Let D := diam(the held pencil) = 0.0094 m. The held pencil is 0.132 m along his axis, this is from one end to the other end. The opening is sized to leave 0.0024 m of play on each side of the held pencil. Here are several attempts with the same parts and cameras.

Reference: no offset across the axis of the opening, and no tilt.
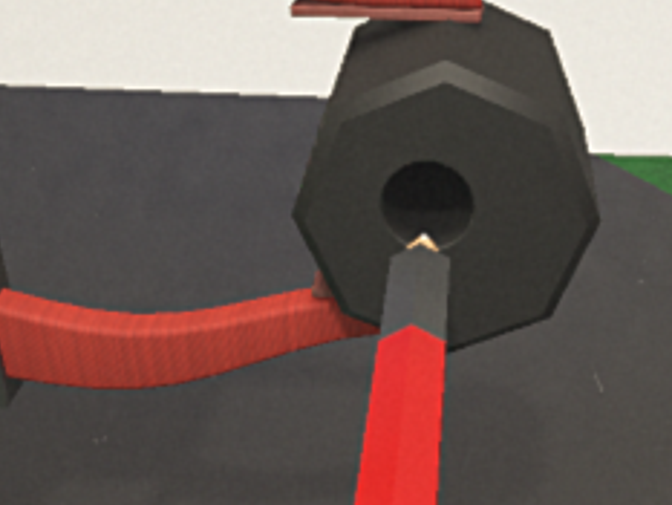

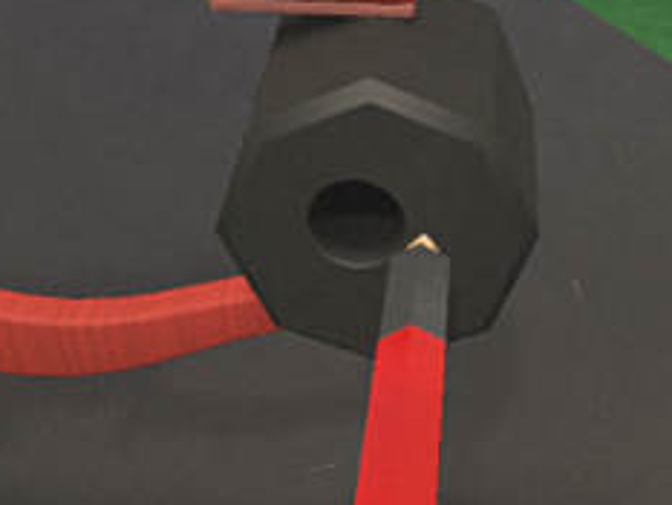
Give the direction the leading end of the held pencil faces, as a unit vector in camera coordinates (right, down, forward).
[-0.02, -0.60, 0.80]
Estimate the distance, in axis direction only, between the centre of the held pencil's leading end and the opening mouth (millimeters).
2.2 mm

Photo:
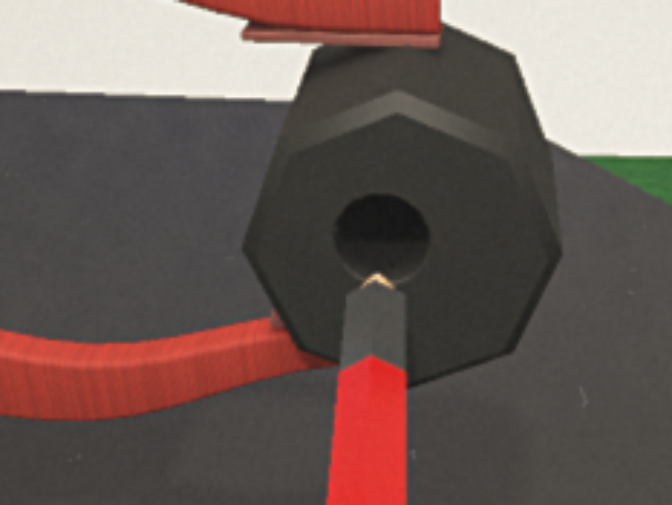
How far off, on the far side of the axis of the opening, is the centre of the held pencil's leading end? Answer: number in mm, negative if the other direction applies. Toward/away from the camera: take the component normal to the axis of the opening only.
+4.9
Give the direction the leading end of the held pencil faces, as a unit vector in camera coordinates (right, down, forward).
[-0.07, -0.56, 0.83]
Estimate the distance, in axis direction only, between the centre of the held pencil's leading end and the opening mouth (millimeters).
2.5 mm
